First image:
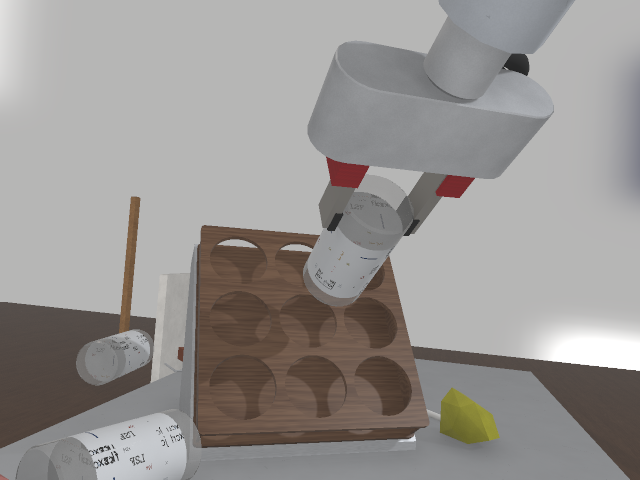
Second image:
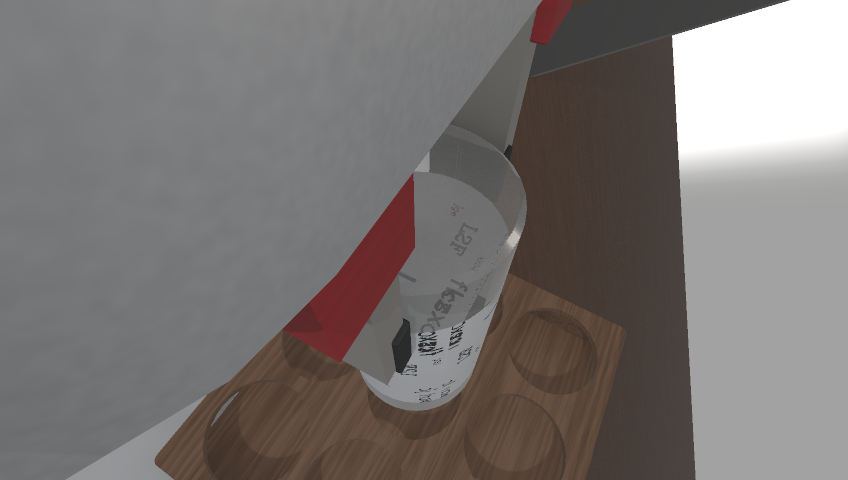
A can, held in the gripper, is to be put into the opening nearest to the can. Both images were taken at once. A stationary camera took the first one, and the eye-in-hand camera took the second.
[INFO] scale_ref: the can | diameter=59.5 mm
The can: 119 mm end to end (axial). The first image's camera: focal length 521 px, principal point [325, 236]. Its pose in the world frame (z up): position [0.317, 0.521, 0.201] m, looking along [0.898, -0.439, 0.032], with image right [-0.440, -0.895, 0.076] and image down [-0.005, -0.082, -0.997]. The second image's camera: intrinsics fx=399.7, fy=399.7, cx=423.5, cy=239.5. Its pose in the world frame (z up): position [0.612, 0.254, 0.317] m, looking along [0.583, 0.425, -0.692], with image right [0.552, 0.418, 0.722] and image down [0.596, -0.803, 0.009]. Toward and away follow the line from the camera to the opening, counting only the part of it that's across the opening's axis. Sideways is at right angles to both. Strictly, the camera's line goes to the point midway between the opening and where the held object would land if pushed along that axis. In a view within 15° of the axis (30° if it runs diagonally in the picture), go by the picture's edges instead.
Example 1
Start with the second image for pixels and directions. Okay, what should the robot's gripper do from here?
It's lined up and straight, so slide it straight in.
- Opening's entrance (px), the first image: [308, 320]
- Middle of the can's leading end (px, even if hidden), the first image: [332, 279]
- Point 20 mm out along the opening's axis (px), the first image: [313, 310]
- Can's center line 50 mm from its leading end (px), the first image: [350, 250]
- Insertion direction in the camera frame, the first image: [-0.30, 0.60, 0.74]
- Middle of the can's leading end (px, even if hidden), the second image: [416, 348]
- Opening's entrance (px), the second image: [414, 387]
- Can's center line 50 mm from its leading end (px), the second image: [415, 305]
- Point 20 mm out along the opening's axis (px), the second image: [415, 379]
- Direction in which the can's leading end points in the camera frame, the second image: [-0.01, 0.57, 0.82]
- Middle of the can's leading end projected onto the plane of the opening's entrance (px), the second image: [414, 388]
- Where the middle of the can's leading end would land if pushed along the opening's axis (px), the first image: [309, 319]
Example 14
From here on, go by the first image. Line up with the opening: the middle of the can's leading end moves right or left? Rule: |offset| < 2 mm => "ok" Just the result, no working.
ok
